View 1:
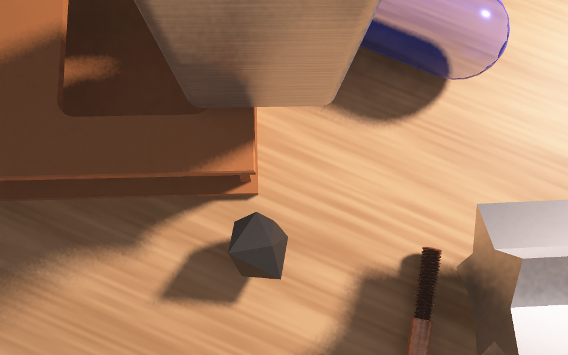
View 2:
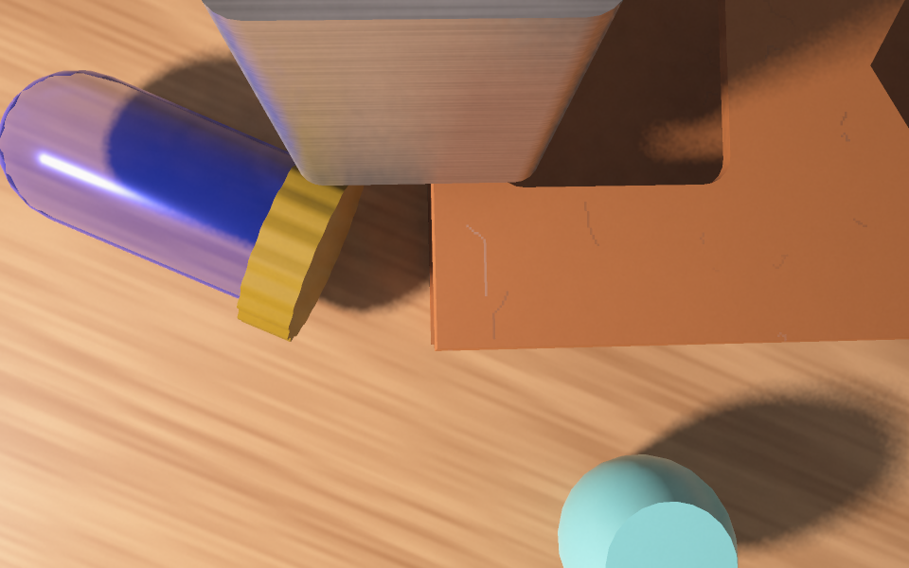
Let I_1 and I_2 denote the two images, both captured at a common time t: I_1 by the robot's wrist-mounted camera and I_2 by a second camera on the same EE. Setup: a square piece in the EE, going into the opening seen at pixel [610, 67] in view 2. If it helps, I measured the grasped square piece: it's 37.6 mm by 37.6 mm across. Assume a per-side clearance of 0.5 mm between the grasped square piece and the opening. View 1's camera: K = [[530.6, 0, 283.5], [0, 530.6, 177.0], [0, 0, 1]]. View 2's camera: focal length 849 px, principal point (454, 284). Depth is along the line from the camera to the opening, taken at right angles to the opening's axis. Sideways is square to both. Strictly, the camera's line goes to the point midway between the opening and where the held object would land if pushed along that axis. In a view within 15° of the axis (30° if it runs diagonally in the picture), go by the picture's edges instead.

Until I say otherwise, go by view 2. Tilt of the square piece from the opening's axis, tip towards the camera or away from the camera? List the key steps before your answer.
Tip at (416, 66)
20 mm back along its center line: (415, 10)
If it were straight, that would be at (417, 23)
The difference has a component of 11.2 px away from the camera
At about 7.37 px/mm, that's 11.2 / 7.37 = 1.5 mm
Its upper end leans asin(1.5 / 20) = 4° that way, so its tip points towards the camera
So: towards

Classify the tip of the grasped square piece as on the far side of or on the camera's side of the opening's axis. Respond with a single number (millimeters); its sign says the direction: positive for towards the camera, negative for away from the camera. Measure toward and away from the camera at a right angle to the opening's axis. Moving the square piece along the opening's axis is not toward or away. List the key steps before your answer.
View 2: tip at (416, 66), opening at (610, 67)
View 1: tip at (260, 34), opening at (136, 43)
Let g be the gap along the axis, d the offset away from view 2's camera, and s the offset to the right in view 2
s ≈ -28.7 mm
In view 2 it looks -18.2 mm out along the axis: 0.35 g + 0.9 d + 0.26 s = -18.2
In view 1 it looks -10.9 mm out along the axis: 0.49 g - 0.55 d + 0.68 s = -10.9
Solving: g = 2.9 mm, d = -13.1 mm
So: 13.1

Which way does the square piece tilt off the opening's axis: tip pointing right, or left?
right
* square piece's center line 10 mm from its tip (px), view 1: (259, 17)
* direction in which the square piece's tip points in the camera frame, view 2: [-0.04, 0.12, 0.99]
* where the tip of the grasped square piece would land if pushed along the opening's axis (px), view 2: (416, 72)
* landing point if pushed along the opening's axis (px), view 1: (260, 39)
